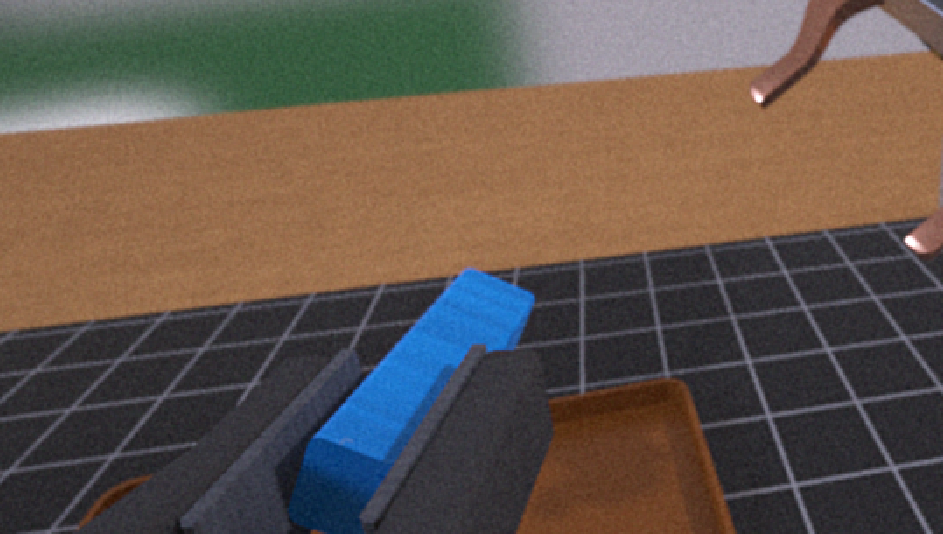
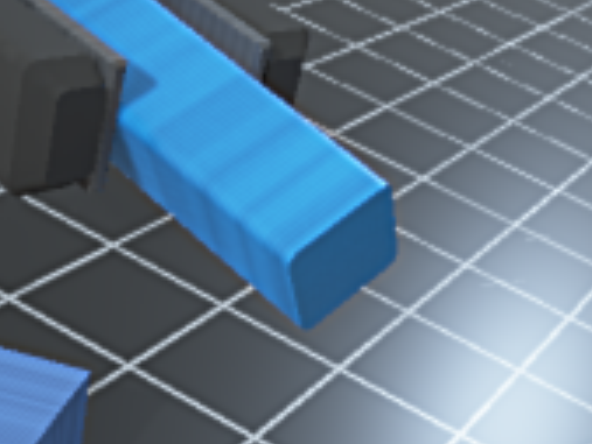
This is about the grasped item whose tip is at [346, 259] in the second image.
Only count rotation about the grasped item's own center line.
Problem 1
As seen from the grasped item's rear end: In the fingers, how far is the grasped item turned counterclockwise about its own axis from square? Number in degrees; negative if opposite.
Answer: -28
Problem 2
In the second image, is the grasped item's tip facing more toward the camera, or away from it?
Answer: toward
